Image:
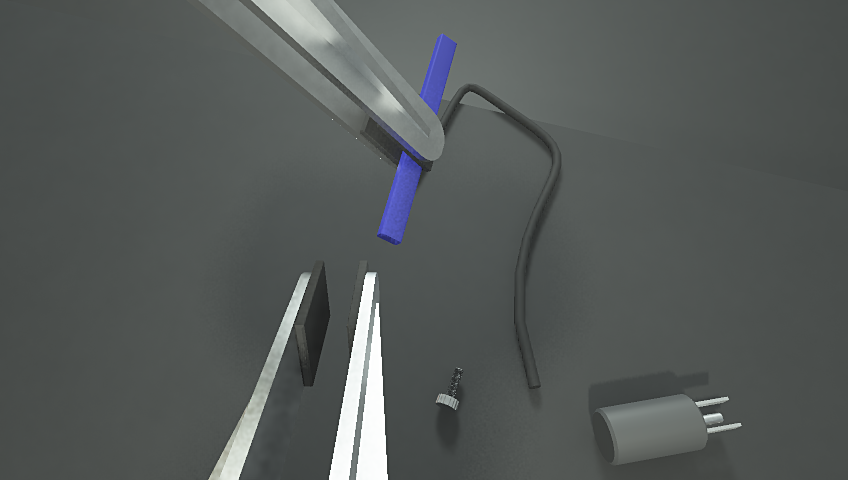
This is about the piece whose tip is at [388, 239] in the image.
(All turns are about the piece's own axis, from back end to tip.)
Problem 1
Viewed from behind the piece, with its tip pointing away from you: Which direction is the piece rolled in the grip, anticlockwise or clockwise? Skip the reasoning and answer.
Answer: Clockwise

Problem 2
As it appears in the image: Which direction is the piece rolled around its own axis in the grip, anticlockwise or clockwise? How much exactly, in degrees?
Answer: Anticlockwise, 18°

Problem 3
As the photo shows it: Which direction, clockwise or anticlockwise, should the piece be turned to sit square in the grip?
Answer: Clockwise

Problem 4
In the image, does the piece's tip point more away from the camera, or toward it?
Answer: Toward

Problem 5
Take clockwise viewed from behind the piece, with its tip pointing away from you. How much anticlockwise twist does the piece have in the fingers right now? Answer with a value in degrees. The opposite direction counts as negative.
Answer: -18
